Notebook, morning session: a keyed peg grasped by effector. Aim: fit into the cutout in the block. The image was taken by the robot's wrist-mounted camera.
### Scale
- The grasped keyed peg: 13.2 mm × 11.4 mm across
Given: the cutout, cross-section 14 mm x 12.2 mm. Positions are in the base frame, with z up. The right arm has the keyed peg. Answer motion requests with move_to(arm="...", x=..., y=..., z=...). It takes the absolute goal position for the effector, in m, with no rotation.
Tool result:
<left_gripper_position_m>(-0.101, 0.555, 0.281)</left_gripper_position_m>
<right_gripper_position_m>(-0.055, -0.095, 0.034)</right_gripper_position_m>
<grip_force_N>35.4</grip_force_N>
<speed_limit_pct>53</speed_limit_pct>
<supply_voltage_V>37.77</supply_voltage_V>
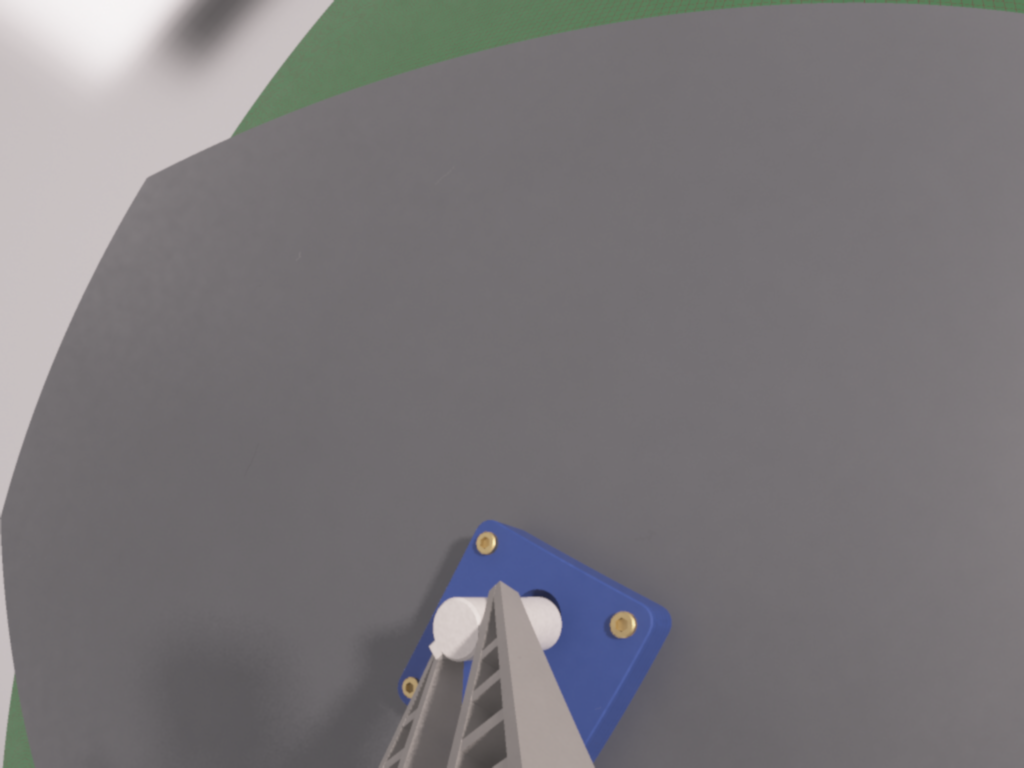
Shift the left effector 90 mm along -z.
move_to(arm="left", x=-0.101, y=0.555, z=0.191)
